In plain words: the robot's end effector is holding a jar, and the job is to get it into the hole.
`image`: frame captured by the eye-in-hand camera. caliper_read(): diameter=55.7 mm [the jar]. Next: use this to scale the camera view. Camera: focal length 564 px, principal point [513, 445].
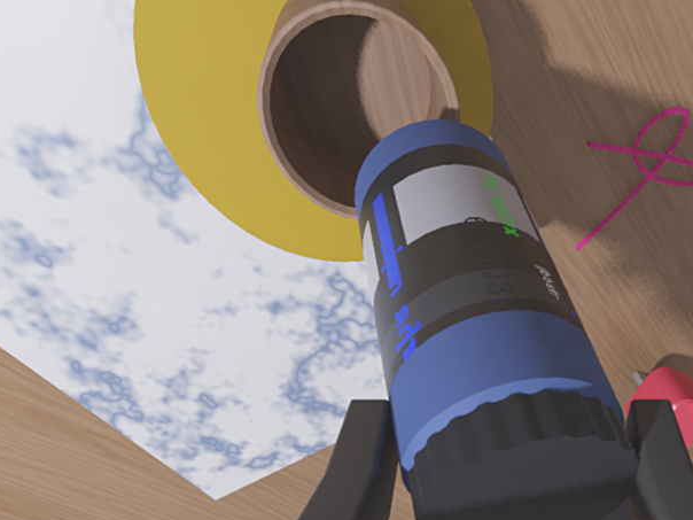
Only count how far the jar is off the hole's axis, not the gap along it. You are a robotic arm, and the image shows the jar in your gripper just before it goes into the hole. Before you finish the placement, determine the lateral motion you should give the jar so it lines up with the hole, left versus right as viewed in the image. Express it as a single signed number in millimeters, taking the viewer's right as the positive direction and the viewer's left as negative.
-17 mm
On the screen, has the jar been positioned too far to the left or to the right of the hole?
It has been positioned too far to the right.
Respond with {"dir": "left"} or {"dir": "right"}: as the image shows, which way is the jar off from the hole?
{"dir": "right"}
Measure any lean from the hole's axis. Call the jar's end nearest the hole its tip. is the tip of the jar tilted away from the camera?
no
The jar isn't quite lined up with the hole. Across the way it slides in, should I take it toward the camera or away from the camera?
toward
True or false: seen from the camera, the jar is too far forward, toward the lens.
False
